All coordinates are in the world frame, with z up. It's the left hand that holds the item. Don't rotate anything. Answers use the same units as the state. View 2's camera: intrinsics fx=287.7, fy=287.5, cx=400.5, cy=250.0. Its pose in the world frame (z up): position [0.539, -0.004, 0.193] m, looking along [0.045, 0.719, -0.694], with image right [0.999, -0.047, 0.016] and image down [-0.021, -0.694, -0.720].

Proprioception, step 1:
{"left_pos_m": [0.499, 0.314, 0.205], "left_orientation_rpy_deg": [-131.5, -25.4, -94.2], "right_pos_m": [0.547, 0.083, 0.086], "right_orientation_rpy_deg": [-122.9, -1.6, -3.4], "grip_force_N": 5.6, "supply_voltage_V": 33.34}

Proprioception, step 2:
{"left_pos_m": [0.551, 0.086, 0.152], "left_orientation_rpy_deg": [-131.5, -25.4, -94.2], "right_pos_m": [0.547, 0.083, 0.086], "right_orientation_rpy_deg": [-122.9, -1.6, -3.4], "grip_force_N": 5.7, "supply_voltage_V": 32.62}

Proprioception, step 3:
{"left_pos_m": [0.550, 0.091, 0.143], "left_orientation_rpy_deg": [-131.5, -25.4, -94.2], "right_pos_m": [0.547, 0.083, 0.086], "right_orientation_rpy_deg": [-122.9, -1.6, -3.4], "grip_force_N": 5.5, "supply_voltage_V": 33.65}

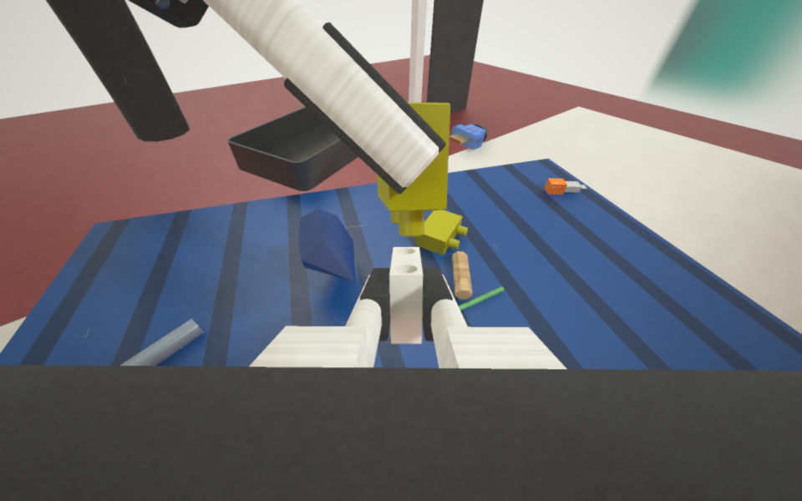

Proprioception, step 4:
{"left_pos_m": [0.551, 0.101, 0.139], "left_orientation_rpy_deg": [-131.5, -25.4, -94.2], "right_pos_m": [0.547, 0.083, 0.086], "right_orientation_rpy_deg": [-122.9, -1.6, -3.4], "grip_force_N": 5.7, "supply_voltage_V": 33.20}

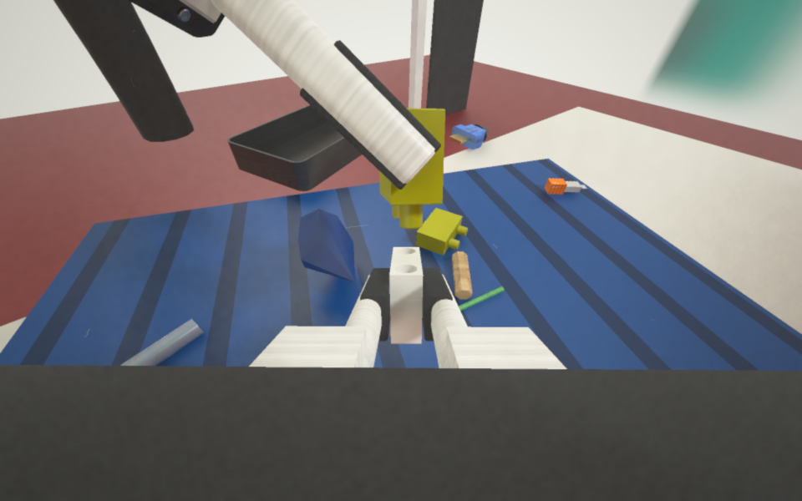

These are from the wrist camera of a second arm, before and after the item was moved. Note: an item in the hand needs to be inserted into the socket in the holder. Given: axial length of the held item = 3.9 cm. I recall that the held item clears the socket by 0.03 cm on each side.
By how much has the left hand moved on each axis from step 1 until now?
[0.052, -0.213, -0.066]
